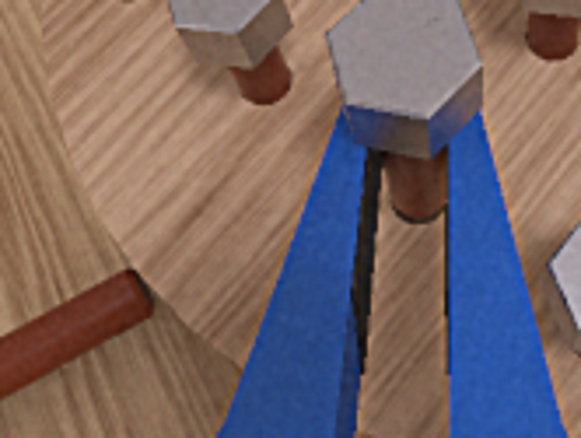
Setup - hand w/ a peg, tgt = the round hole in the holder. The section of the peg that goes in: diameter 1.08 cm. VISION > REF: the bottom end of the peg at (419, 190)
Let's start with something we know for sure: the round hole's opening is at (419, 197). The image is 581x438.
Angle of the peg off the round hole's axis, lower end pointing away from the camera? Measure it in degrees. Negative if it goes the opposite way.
-1
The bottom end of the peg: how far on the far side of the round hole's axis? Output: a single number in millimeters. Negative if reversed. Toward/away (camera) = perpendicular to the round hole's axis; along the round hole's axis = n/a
-3.8
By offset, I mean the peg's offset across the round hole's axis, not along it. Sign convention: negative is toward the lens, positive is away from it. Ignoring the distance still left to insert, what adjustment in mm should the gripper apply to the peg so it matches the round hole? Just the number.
3.8
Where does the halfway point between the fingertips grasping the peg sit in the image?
(413, 118)
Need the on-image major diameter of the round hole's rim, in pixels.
58 px
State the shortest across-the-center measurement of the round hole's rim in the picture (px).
54 px
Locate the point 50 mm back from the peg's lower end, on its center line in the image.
(403, 54)
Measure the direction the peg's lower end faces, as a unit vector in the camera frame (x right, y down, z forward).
[0.05, 0.46, 0.89]
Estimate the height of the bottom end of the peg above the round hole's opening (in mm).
14.5 mm
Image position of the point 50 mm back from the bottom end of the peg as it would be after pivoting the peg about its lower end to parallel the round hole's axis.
(394, 63)
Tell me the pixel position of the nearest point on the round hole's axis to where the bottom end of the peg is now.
(413, 170)
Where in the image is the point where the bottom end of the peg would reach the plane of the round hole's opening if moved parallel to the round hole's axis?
(424, 215)
